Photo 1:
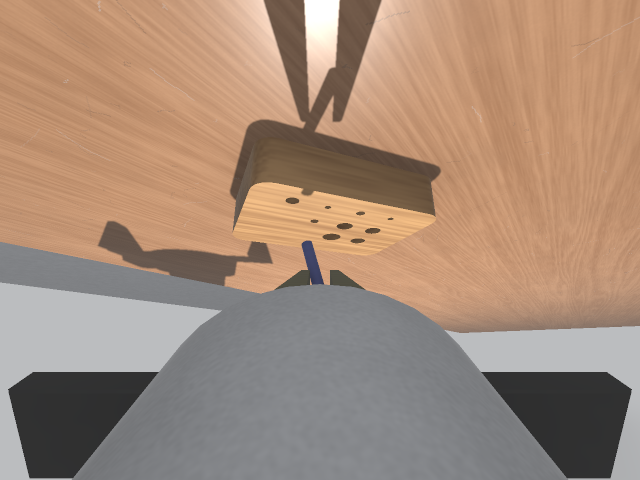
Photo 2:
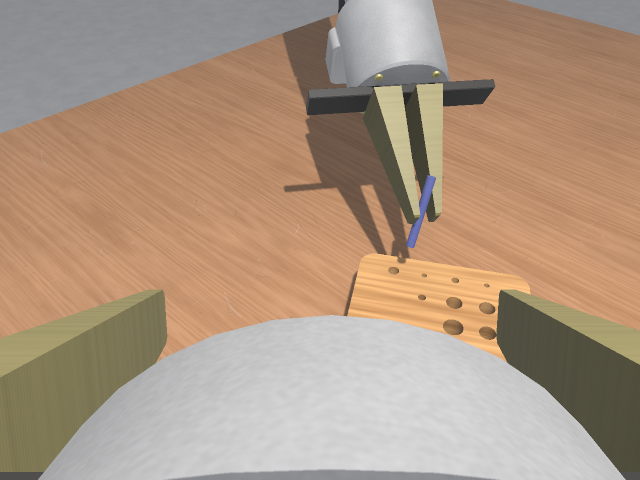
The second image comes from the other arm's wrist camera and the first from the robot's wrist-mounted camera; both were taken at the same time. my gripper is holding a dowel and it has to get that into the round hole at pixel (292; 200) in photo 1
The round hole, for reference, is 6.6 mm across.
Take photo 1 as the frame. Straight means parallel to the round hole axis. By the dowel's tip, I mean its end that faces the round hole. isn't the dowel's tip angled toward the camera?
no
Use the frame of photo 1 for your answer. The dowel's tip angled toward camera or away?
away
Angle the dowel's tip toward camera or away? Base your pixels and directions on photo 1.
toward
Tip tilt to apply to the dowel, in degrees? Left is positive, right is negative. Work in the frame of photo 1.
-13°
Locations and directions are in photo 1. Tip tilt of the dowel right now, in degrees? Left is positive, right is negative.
+13°
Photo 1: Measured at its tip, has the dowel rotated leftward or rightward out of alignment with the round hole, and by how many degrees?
Leftward, 13°
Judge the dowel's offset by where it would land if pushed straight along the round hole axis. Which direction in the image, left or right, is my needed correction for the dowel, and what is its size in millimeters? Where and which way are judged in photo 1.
Left, 7.2 mm
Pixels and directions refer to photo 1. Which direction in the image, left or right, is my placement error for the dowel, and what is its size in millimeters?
Right, 7.2 mm
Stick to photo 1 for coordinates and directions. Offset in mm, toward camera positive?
-1.8 mm
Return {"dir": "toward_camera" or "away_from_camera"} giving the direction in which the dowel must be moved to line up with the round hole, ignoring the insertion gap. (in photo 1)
{"dir": "toward_camera"}
